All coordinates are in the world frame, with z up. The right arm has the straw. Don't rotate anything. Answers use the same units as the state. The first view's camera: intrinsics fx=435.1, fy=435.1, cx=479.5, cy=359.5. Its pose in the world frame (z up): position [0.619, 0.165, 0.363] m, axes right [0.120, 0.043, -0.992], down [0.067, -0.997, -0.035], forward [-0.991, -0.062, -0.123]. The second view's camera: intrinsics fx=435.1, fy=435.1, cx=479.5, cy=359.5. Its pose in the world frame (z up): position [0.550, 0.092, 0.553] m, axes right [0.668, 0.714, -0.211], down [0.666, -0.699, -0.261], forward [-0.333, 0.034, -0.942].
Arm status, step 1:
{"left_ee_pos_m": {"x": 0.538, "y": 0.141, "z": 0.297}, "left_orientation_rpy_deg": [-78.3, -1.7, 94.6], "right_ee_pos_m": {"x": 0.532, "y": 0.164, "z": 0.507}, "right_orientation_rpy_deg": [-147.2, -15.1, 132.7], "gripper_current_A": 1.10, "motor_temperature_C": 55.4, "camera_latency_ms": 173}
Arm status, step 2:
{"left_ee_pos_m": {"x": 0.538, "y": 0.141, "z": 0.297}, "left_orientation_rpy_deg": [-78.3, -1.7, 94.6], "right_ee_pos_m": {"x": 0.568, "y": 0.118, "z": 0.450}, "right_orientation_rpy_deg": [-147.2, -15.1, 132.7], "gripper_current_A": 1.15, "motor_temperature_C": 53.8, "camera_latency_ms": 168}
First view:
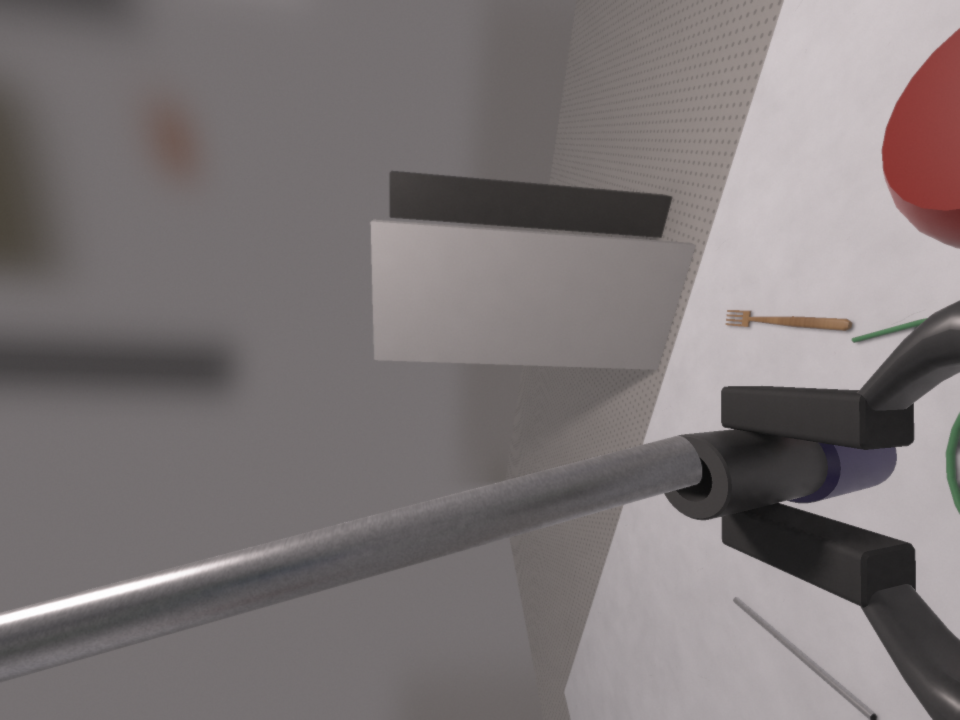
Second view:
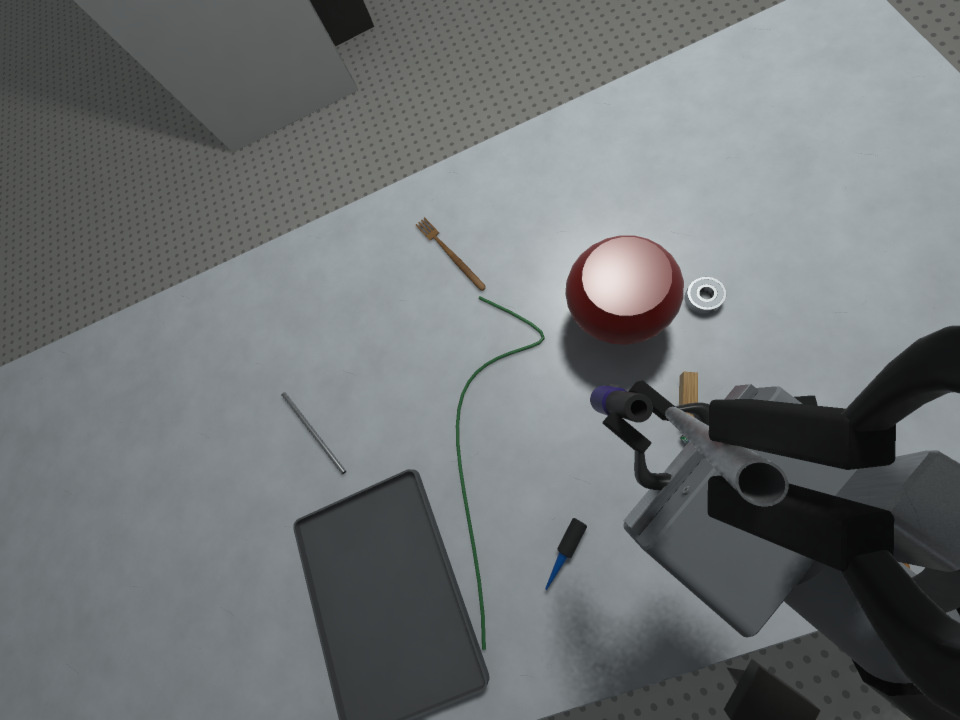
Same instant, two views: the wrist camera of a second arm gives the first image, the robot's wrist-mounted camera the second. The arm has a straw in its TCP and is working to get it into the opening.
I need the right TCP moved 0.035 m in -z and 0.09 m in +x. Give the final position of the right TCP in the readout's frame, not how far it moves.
{"x": 0.658, "y": 0.118, "z": 0.415}
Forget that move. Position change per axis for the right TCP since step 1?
{"x": 0.036, "y": -0.046, "z": -0.057}
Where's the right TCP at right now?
{"x": 0.568, "y": 0.118, "z": 0.450}
